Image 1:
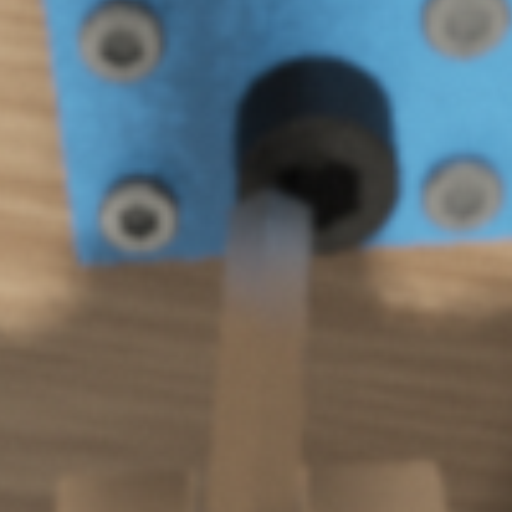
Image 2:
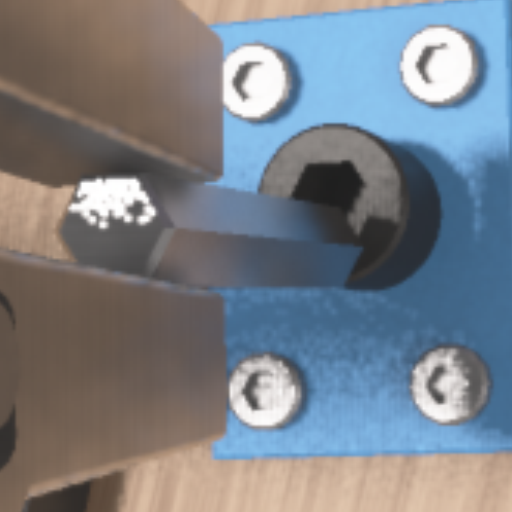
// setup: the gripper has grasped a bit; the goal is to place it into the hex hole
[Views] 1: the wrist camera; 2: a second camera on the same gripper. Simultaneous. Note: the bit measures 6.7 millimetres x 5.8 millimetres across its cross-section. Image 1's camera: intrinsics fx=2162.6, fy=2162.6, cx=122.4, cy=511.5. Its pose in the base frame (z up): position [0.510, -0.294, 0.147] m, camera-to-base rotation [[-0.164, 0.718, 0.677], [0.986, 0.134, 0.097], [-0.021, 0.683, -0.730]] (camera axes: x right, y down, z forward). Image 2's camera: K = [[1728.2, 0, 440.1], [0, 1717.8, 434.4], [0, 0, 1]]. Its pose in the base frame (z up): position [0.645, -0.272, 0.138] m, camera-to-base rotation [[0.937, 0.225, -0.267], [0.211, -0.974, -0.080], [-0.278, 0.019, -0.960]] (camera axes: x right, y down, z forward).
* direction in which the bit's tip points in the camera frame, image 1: [0.08, -0.74, 0.67]
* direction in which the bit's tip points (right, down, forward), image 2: [0.21, -0.08, 0.98]
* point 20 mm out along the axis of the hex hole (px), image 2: (224, 169)
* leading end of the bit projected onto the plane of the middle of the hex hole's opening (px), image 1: (268, 198)
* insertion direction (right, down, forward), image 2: [0.28, -0.02, 0.96]
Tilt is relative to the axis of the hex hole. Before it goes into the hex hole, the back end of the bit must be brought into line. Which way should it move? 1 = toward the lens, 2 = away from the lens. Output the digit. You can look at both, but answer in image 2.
2
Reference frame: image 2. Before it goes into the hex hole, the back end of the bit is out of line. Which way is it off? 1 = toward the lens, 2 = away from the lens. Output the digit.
1
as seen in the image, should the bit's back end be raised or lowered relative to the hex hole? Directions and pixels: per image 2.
it should be raised.
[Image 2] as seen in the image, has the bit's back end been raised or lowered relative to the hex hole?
it's been lowered.
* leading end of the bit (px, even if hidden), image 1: (270, 221)
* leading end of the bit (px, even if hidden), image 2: (320, 248)
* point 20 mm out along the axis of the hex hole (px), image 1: (332, 365)
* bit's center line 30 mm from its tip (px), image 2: (175, 235)
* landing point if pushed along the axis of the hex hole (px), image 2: (334, 251)
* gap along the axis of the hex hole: 3.0 mm
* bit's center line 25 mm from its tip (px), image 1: (257, 470)
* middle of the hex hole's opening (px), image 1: (318, 192)
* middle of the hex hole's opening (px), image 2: (329, 203)
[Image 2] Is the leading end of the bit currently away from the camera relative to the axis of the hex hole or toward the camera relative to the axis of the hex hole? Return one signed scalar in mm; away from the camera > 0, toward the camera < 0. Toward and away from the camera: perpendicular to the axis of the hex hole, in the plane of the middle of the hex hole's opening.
-1.4
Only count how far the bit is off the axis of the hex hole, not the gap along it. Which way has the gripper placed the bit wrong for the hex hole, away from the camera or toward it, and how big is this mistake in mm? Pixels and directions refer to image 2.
Toward the camera, 1.4 mm.
